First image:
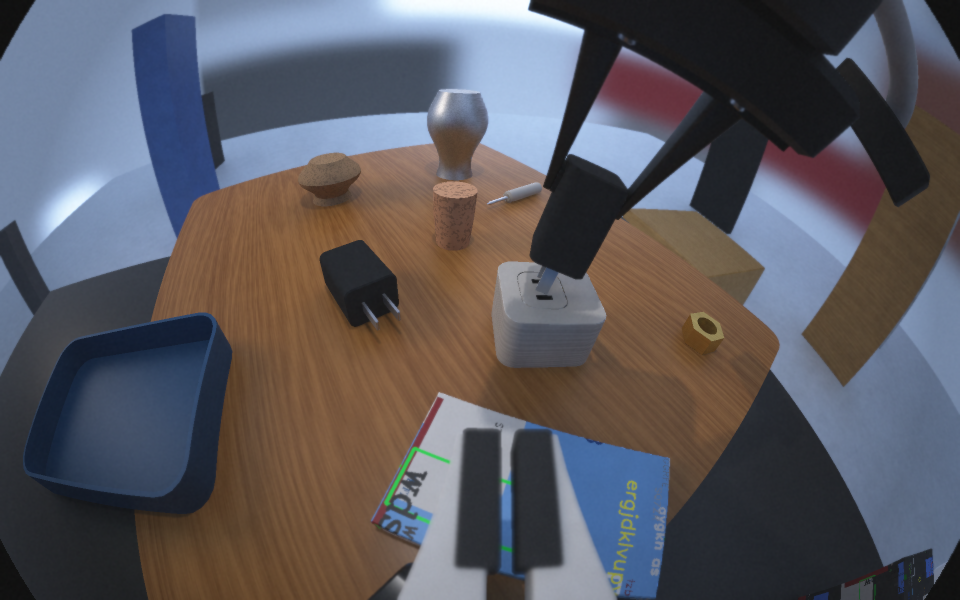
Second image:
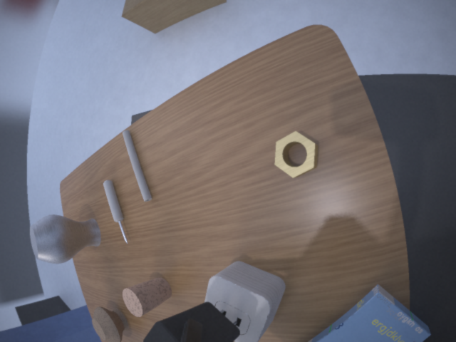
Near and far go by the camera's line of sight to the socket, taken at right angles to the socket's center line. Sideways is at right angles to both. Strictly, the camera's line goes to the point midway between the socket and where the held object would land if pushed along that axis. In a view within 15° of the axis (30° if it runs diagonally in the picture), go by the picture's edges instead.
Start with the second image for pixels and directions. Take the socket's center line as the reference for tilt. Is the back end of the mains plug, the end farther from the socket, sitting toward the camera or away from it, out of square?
Toward the camera
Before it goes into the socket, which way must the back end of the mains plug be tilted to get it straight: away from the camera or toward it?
The back end must be tilted 11° away from the camera.
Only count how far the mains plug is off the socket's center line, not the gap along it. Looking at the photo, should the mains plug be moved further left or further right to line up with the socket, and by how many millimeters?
Further right, 1.5 mm
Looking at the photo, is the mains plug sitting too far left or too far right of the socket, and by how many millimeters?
Too far left, 1.5 mm
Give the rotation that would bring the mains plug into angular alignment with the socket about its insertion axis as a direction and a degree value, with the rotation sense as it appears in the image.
anticlockwise 16 deg
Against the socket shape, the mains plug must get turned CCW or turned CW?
CCW
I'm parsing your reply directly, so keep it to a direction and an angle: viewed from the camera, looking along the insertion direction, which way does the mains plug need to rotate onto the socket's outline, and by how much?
counterclockwise 16°
